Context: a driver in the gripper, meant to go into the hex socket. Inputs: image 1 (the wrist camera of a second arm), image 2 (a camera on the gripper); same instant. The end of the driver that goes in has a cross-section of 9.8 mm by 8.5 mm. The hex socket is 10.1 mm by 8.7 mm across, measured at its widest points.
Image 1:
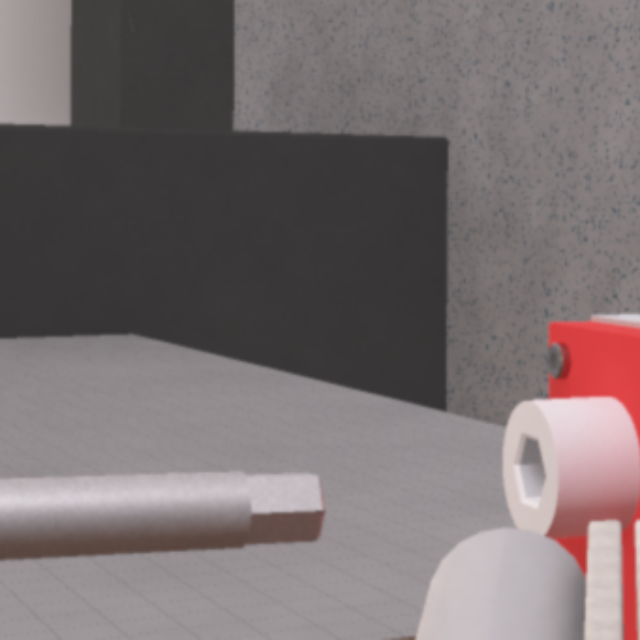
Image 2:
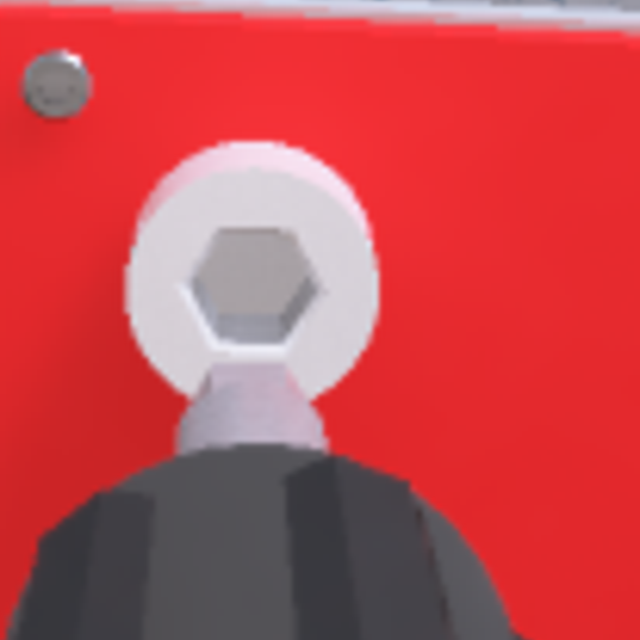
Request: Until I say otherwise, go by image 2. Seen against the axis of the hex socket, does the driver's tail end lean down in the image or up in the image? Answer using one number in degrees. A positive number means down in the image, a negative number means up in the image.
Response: -2
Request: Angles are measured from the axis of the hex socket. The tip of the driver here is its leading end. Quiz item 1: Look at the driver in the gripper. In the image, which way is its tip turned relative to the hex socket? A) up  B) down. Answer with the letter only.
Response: B
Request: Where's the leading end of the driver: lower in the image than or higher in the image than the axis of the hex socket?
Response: lower
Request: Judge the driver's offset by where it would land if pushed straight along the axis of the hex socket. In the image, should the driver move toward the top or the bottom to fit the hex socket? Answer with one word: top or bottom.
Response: top
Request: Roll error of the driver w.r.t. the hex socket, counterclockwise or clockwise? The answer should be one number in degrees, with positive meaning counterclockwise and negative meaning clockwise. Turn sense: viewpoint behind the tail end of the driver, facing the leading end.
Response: 4
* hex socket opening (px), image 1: (529, 470)
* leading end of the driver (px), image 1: (316, 506)
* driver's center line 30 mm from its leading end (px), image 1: (82, 516)
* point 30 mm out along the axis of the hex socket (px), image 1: (322, 485)
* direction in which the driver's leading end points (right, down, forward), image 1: [0.89, 0.05, 0.45]
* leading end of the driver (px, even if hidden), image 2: (250, 422)
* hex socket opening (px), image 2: (252, 290)
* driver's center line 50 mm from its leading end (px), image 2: (256, 616)
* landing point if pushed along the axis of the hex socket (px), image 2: (248, 326)
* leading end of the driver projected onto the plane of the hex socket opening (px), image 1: (528, 490)
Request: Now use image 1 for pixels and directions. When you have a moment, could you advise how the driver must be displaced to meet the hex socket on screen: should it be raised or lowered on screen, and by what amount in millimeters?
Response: Raised, 2.8 mm
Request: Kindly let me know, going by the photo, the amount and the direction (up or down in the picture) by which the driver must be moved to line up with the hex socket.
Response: Up, 2.8 mm
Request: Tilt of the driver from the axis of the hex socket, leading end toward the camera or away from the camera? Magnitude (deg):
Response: 0°
